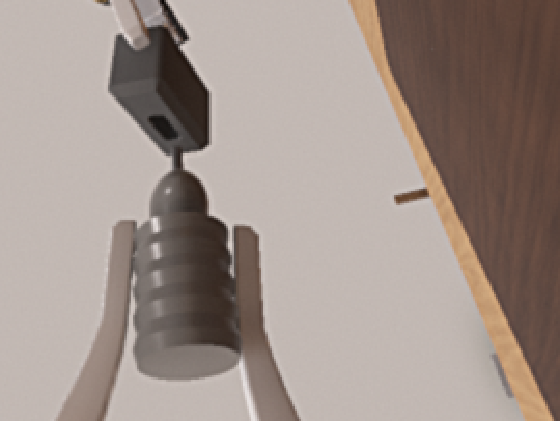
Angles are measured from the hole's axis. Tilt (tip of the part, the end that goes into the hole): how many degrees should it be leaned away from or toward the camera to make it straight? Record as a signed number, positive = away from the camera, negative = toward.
-3°

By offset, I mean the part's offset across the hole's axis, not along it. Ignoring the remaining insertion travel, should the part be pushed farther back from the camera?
No.

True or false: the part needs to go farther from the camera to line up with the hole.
False

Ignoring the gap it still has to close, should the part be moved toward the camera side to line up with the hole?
Yes

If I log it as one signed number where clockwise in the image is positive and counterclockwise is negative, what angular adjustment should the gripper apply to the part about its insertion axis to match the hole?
-23°

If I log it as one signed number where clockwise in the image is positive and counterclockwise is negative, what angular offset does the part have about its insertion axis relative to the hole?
23°

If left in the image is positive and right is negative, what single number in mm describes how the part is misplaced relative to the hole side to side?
-2.9 mm

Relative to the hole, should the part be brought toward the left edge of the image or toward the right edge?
It should be brought toward the left edge.

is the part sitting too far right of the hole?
yes

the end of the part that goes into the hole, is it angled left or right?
left

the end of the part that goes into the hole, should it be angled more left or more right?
right

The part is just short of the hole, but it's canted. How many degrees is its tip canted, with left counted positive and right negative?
+5°
